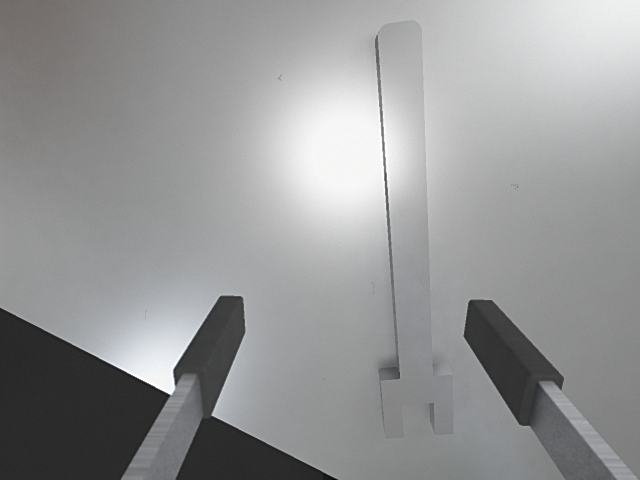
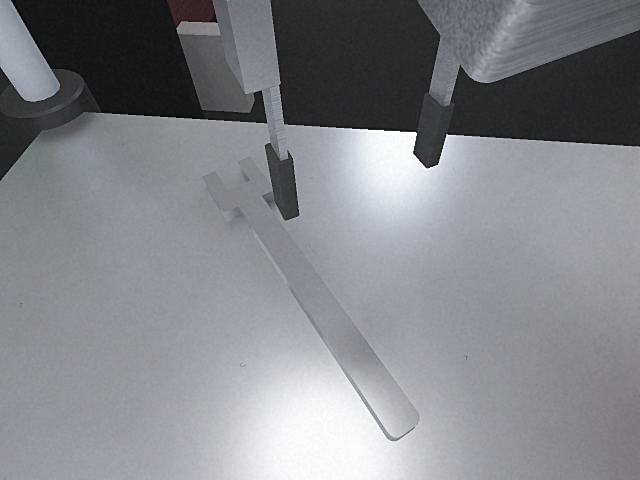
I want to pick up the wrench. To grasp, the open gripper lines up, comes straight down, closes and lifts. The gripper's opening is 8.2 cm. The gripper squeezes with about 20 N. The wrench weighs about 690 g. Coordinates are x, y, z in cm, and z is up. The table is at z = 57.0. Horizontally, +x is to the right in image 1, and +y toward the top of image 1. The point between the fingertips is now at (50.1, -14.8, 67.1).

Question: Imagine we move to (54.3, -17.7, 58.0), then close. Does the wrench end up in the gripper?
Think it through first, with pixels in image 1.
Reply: Open fingertips: (344, 284) and (474, 286)
Their height above the table: 1.0 cm
Way in: clear.
The fingers overlap it by 0.3 cm from their tips.
Width at the pads: 2.3 cm
Once gripped, the pads press on it about 5° from head-on.
Weight: about 690 g
Center of mass: (409, 280), 0.2 cm horizontally from the middle of where it's gripped
The pads can hold that.
Answer: Yes.
